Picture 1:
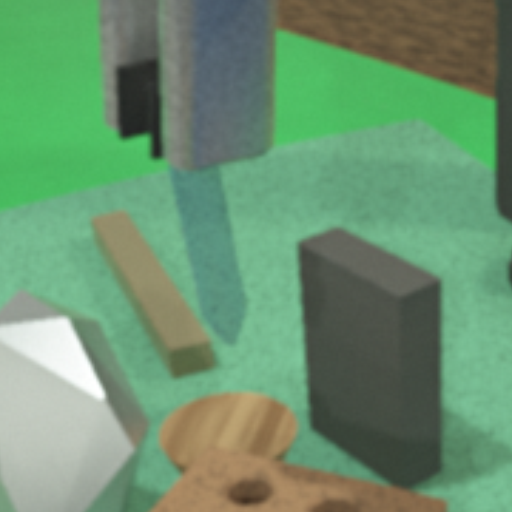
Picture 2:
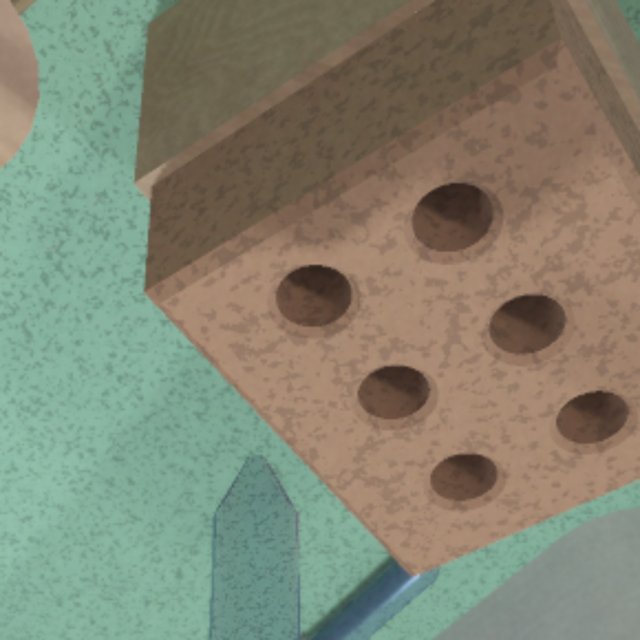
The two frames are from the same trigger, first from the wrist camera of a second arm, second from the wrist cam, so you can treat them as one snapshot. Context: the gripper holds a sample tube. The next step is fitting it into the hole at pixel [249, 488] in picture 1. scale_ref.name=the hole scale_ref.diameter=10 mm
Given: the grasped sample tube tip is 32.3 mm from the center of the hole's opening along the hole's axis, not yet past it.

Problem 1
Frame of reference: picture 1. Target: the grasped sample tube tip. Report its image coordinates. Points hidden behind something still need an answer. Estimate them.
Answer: (231, 343)

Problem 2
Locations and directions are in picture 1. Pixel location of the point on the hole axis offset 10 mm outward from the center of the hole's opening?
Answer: (245, 451)

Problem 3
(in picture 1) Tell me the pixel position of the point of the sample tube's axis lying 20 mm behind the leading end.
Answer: (213, 260)

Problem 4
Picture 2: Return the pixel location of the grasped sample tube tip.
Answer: (257, 461)

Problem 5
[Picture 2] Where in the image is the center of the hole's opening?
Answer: (314, 301)

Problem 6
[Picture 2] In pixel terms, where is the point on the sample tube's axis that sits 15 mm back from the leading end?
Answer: (255, 567)

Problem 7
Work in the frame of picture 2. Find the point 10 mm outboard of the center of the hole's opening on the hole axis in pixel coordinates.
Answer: (316, 352)

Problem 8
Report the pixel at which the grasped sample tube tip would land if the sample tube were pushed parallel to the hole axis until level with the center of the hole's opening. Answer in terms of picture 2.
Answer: (255, 284)

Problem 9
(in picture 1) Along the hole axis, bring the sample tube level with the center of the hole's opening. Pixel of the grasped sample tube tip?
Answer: (244, 467)

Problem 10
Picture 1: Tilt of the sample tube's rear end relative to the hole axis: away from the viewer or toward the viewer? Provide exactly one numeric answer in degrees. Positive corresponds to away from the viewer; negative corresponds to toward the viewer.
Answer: -1

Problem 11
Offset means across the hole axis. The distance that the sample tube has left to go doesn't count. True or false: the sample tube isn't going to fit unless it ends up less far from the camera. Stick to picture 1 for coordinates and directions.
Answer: True

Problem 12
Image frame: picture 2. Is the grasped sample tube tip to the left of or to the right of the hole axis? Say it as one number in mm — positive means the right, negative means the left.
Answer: -7

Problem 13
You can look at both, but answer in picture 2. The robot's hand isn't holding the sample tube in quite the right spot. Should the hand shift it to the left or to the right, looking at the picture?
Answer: It should shift it to the right.
